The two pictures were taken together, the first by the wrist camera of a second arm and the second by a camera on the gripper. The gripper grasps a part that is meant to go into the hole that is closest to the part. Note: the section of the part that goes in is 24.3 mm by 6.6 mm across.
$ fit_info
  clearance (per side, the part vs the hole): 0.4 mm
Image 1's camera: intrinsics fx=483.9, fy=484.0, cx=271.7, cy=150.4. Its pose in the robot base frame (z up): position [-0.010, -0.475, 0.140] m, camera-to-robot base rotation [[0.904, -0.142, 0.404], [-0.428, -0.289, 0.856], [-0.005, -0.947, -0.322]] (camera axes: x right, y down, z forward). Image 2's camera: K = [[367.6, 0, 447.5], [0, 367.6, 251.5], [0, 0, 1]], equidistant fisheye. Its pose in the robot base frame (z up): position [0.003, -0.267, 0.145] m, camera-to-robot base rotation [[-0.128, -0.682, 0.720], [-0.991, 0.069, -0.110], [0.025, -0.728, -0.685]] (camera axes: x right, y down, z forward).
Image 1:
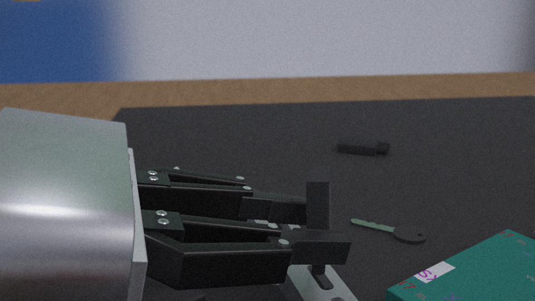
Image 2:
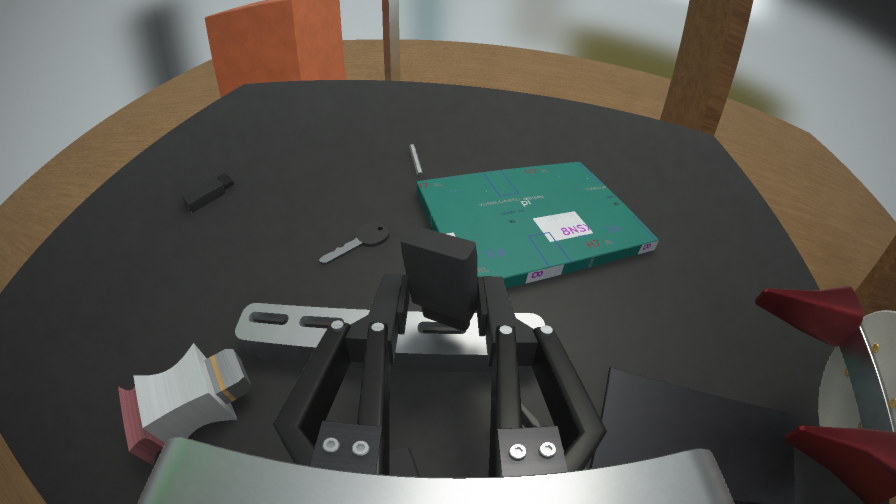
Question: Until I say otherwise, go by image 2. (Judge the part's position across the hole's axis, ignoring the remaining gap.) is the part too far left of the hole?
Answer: no
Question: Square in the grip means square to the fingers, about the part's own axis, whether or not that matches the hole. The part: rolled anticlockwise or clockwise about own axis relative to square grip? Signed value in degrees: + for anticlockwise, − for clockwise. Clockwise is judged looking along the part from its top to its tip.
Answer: -26
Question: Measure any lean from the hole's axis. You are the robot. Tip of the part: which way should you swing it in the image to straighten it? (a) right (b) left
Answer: b
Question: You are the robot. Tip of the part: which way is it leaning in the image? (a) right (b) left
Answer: a
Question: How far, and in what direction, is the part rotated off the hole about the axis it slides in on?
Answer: 26 degrees clockwise
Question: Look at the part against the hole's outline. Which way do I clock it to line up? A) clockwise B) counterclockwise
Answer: B
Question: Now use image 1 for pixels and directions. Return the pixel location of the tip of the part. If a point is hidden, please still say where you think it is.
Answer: [319, 264]
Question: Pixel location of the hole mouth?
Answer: [319, 276]
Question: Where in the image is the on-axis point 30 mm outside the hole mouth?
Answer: [321, 227]
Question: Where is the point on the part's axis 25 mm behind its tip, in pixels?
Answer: [319, 219]
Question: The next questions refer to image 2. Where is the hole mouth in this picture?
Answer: [442, 327]
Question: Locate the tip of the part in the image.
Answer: [446, 319]
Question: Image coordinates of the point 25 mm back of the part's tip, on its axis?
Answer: [442, 285]
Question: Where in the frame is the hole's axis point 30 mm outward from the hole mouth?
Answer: [443, 289]
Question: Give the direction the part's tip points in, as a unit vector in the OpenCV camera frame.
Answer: [0.06, 0.73, 0.68]
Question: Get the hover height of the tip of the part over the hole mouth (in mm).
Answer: 9 mm
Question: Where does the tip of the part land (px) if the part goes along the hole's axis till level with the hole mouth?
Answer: [445, 330]
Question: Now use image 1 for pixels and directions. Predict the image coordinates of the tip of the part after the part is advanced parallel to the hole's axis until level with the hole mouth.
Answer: [318, 279]
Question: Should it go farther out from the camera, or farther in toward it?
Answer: Farther out from the camera, 2 mm.
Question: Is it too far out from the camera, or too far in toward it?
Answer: Too far in toward the camera, 2 mm.
